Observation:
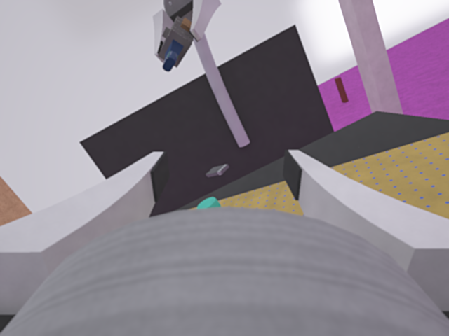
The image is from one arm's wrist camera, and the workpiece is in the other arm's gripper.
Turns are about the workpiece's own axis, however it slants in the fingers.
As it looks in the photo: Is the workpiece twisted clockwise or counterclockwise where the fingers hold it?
counterclockwise
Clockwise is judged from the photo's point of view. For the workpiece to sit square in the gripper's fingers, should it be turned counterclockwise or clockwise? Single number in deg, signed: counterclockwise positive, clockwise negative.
-23
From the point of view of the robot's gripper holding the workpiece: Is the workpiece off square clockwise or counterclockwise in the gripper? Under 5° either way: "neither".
clockwise
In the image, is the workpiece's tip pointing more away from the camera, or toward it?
toward
